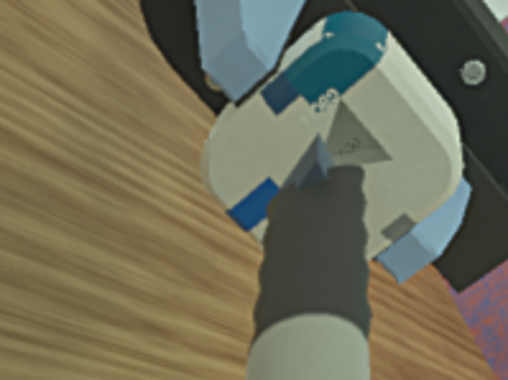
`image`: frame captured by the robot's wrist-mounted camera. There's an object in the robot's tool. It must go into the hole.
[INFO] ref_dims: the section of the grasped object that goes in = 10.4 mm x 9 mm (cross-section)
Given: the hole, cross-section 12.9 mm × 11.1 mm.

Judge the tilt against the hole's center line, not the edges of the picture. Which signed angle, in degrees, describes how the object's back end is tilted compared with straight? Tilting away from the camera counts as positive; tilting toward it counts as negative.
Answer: +3°

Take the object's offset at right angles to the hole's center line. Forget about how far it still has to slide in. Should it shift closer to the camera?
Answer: No

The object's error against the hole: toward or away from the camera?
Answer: Toward

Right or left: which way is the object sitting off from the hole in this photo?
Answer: left

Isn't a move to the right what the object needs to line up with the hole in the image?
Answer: Yes

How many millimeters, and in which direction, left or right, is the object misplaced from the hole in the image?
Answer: 4 mm, left

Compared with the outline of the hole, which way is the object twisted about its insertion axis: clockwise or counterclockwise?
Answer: It's twisted clockwise.

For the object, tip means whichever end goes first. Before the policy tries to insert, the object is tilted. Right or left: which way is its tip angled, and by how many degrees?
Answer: Left, 4 degrees

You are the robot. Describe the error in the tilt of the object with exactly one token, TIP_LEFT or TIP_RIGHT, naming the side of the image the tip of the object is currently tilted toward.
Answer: TIP_LEFT

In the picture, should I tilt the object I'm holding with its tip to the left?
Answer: No
